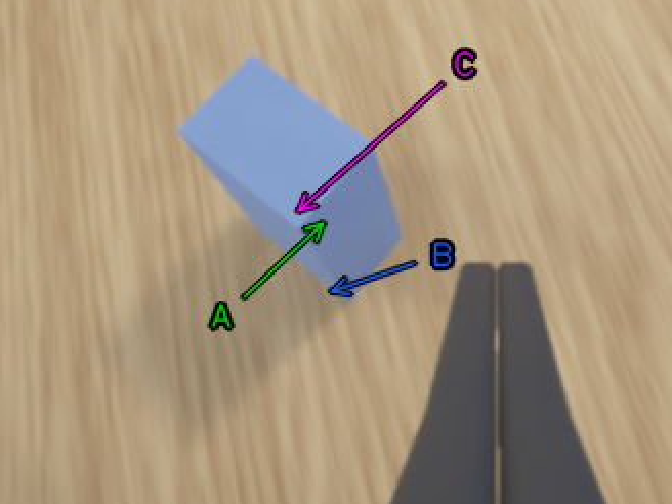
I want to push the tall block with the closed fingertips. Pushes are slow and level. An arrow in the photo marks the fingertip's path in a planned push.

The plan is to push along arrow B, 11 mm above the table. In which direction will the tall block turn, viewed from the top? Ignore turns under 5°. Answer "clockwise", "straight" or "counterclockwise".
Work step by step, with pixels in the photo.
The push goes from (414, 263) to (332, 291).
In the photo, it goes mostly left.
The center of mass is at (305, 190). Projected to the push's height, it's at (323, 221).
The push's line passes below the center of mass.
Pushing left, below the center of mass, turns it clockwise.
Answer: clockwise
